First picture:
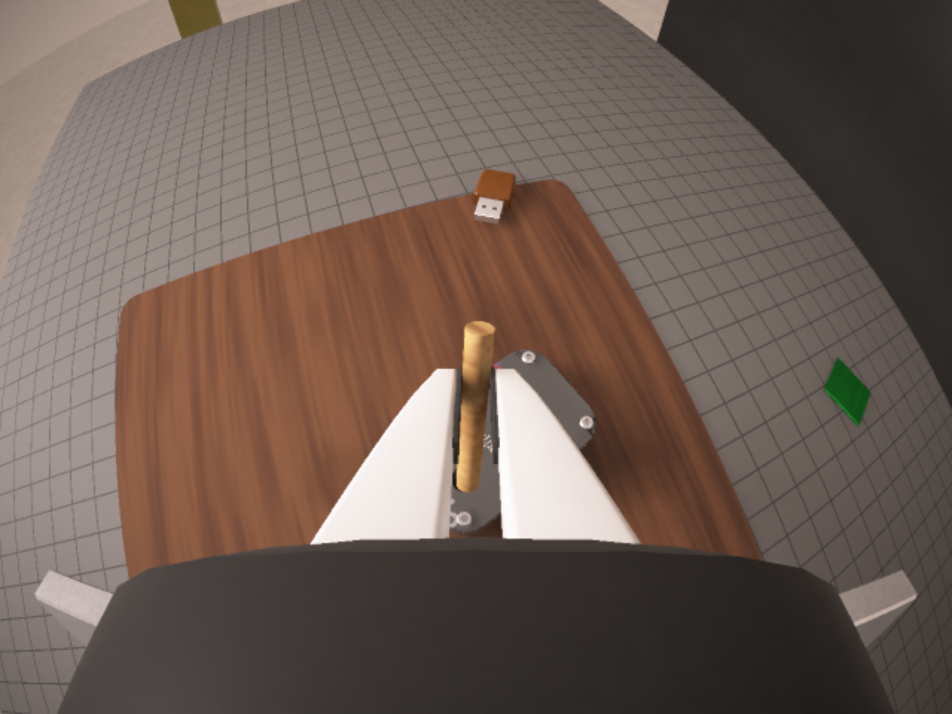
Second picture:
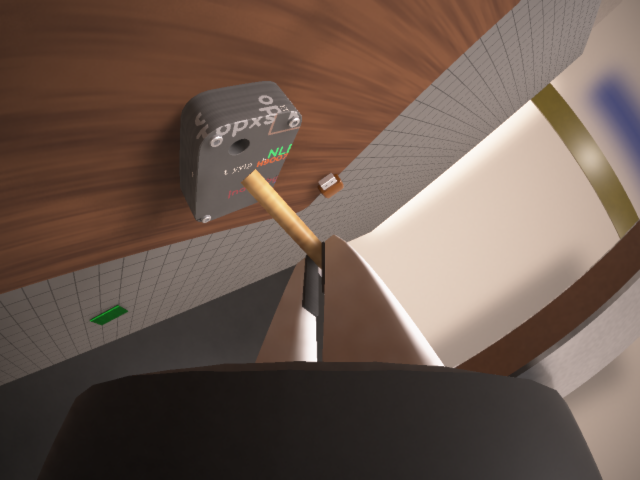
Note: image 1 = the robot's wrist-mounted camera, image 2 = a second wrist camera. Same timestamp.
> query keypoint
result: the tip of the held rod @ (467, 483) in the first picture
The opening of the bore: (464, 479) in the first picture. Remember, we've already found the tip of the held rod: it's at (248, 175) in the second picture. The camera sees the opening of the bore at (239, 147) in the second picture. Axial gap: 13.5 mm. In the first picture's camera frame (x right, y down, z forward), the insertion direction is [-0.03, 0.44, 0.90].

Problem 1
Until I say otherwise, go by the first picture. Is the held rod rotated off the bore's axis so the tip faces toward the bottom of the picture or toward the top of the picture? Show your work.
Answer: Tip at (467, 483)
50 mm back along its center line: (479, 331)
If it were straight, that would be at (472, 434)
The difference has a component of 117.1 px toward the top of the picture
At about 4.5 px/mm, that's 117.1 / 4.5 = 26.0 mm
Its tail end leans asin(26.0 / 50) = 31° that way, so its tip points toward the bottom of the picture
=> Down

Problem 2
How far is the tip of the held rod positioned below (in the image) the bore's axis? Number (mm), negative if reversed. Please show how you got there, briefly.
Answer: Tip at (467, 483), bore at (464, 479)
Gap along the axis ≈ 13.5 mm
Pushed straight in, it lands at (467, 491)
Its miss has a component of 12.1 px toward the bottom of the picture
Scale that way ≈ 3.06 px/mm
Offset = 12.1 / 3.06 = 4.0 mm
=> 4.0

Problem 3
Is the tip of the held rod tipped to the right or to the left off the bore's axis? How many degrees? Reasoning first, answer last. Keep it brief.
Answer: Tip at (467, 483)
50 mm back along its center line: (479, 331)
If it were straight, that would be at (472, 434)
The difference has a component of 8.2 px to the right
At about 4.91 px/mm, that's 8.2 / 4.91 = 1.7 mm
Its tail end leans asin(1.7 / 50) = 2° that way, so its tip points to the left
=> Left, 2°

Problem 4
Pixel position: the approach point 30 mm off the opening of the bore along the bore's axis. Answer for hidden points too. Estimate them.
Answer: (465, 456)

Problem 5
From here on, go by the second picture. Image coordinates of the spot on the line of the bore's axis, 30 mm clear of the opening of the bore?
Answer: (281, 215)

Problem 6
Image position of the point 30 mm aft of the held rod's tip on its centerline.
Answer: (307, 240)

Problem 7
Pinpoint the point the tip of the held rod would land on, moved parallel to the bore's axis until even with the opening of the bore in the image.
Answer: (230, 146)

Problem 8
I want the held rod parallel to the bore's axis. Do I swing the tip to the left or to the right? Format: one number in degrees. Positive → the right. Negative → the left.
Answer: 11

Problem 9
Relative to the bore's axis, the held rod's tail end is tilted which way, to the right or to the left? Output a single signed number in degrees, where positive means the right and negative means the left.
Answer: 11
